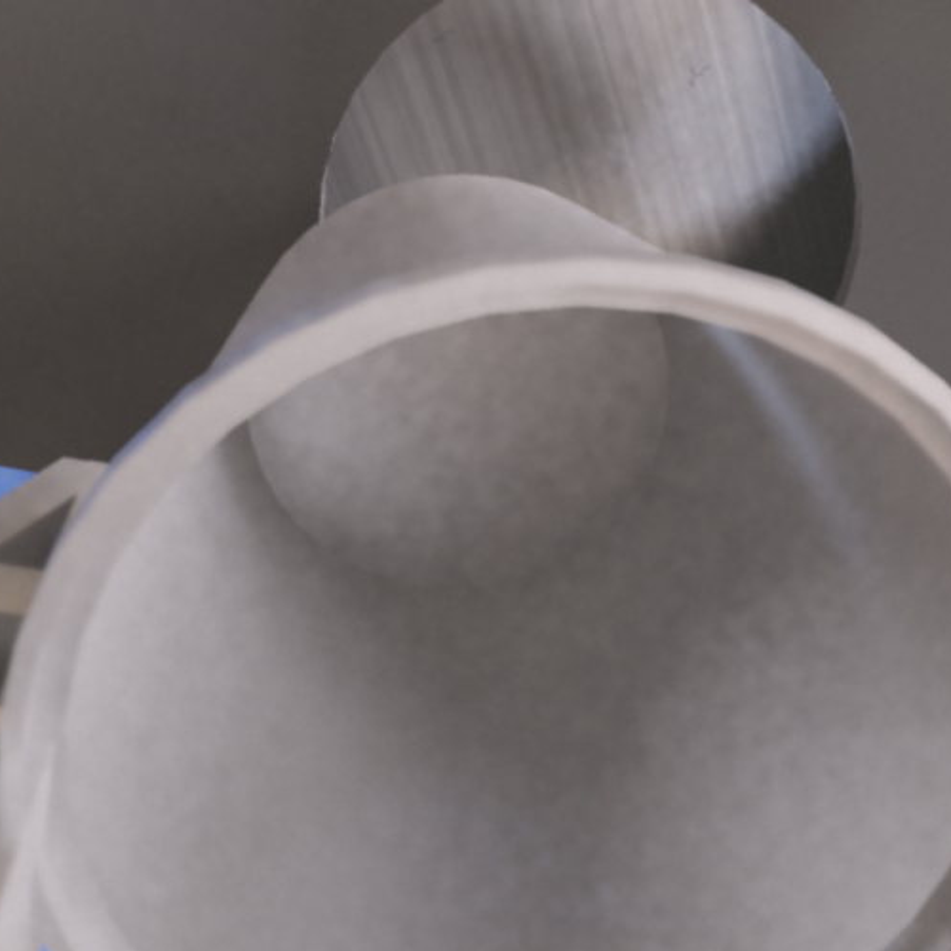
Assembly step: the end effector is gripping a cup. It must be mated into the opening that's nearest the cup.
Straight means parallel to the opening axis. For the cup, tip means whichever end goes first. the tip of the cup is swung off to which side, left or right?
left

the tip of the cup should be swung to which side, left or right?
right

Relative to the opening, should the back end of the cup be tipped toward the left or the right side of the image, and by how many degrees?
Toward the left side, 7 degrees

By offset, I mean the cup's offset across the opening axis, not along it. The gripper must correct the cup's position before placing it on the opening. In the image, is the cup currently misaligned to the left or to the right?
To the left

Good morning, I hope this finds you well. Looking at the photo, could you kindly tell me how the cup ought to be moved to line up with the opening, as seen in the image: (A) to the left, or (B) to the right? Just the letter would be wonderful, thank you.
B

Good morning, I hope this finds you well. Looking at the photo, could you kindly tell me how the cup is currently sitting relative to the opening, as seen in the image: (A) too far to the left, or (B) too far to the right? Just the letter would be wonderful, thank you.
A

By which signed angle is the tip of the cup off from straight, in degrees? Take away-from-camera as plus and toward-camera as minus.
+5°

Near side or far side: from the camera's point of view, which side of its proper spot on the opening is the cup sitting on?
Far side
